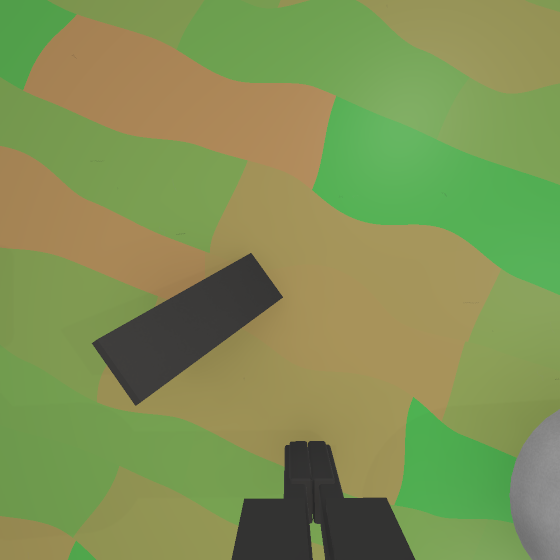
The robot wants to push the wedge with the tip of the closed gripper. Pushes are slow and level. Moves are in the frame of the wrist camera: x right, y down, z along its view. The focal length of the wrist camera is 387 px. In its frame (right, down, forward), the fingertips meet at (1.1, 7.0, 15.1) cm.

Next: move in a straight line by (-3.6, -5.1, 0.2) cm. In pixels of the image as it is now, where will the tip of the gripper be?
(215, 326)

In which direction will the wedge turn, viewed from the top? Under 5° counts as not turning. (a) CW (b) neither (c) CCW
c
